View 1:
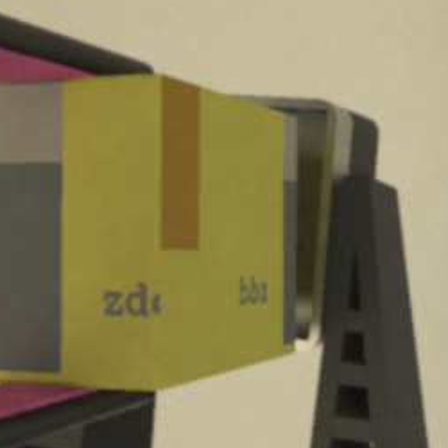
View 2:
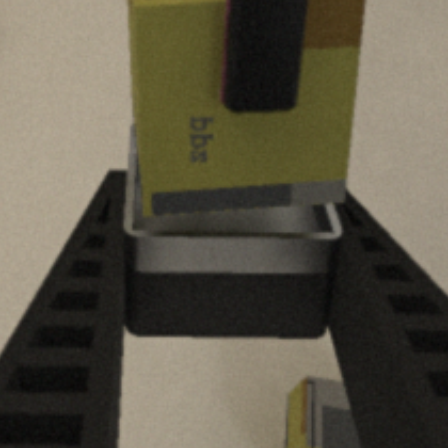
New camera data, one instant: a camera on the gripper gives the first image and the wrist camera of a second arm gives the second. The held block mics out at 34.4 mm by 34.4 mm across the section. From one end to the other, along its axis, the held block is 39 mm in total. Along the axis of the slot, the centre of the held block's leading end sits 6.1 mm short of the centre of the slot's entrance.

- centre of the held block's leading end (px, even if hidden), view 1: (191, 234)
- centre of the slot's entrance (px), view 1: (211, 216)
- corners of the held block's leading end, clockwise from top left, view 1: (96, 128), (294, 121), (293, 348), (95, 341)
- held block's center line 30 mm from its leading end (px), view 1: (70, 232)
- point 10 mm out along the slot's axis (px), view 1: (181, 215)
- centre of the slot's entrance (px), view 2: (224, 172)
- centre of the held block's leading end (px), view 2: (227, 154)
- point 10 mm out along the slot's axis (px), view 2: (227, 129)
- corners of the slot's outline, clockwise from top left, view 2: (137, 124), (298, 125), (334, 233), (132, 230)
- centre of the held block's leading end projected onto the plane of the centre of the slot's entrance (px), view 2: (225, 181)
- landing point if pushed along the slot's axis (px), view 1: (209, 234)
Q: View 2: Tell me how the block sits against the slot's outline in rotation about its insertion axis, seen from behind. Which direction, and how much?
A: Counterclockwise, 5 degrees
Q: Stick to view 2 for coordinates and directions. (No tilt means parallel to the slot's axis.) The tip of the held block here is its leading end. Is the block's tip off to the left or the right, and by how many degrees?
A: The right, 2°
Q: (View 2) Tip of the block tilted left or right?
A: Right
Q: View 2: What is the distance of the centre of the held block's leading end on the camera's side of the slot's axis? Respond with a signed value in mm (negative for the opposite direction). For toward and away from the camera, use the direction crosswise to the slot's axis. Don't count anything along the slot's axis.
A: +2.9
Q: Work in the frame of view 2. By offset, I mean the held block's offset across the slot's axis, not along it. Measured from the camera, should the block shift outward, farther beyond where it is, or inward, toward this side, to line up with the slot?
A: Outward
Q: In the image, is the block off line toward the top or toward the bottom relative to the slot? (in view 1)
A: Toward the bottom
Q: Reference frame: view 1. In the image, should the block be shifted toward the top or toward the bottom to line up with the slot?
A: Toward the top
